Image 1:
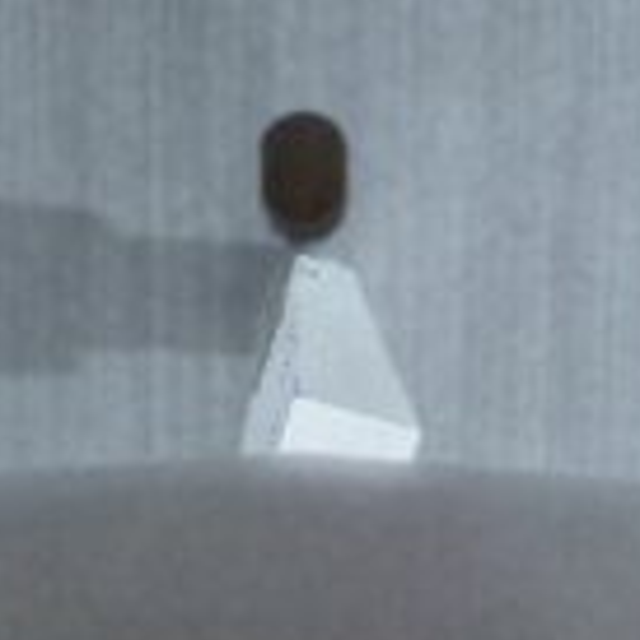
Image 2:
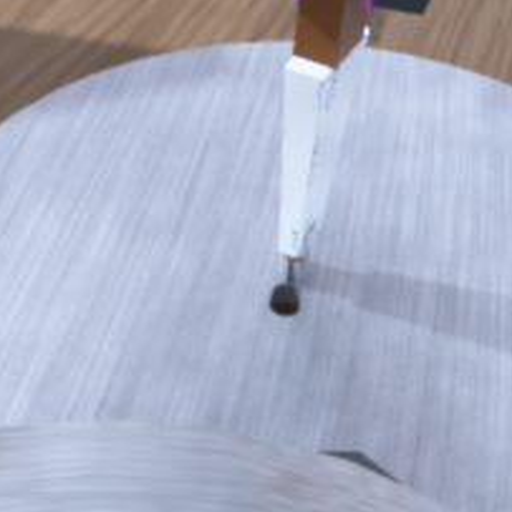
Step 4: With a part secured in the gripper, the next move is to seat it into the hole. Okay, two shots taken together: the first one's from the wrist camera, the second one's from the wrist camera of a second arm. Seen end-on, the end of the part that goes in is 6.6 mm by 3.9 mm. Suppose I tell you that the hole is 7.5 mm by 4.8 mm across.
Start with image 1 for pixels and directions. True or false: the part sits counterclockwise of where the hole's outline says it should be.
False.
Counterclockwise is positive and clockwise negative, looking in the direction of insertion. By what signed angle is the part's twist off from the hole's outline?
-16°
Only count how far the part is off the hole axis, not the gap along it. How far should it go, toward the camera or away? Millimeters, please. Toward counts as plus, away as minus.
+7 mm
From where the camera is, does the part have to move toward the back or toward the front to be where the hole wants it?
front
